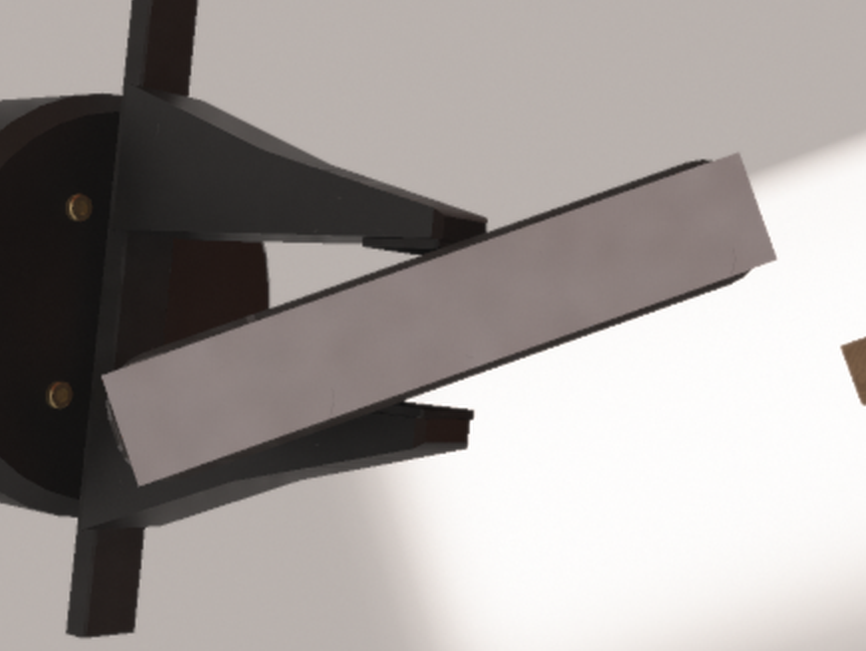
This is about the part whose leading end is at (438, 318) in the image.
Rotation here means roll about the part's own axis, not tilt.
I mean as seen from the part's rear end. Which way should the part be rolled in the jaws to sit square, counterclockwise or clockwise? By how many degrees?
24 deg counterclockwise
